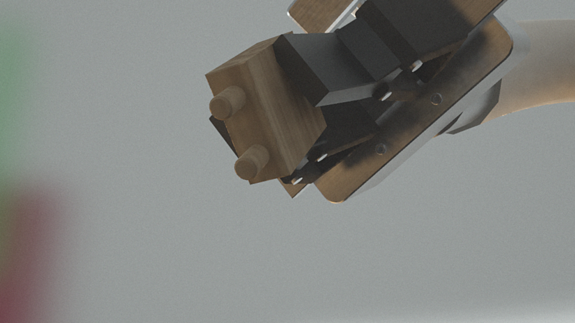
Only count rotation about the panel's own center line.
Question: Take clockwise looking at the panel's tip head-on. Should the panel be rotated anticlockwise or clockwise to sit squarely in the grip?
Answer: Anticlockwise
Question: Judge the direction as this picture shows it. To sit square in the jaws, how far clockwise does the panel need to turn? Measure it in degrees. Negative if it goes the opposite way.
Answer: -28
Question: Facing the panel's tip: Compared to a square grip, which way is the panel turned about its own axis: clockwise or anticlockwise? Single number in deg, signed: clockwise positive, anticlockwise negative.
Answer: 28
